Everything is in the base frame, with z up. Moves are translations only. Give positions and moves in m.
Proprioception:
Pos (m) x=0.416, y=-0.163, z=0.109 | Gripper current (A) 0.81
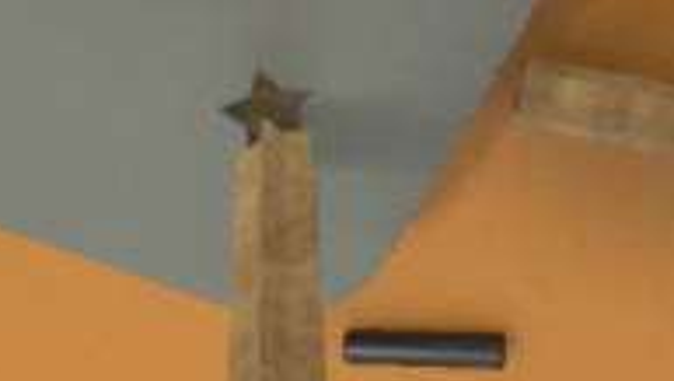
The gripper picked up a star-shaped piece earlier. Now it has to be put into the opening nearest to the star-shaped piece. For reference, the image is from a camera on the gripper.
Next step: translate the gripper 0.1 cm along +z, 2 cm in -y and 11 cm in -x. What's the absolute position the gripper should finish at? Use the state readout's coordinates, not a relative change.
x=0.306, y=-0.183, z=0.110
